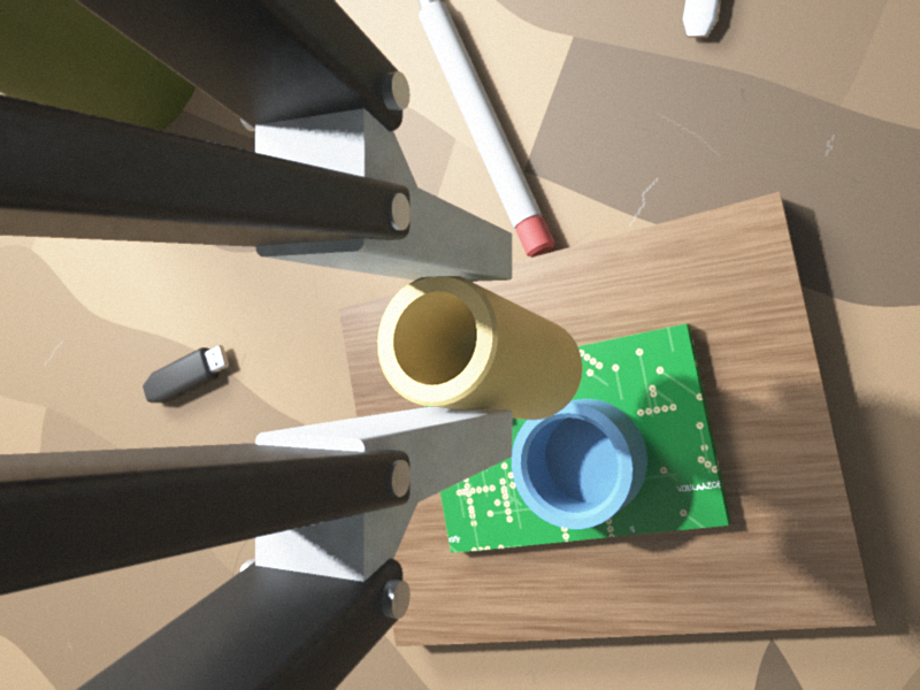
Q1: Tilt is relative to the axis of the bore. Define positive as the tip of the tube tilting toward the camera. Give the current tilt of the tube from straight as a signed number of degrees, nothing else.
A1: -2
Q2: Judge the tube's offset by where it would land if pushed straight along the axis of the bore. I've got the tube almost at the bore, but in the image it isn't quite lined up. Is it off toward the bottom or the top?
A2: top
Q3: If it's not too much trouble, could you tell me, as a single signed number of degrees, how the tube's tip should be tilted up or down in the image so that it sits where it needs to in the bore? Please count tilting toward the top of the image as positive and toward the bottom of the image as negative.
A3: +7°
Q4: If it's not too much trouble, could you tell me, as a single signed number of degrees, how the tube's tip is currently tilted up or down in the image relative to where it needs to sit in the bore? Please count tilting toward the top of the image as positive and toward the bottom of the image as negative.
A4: -7°
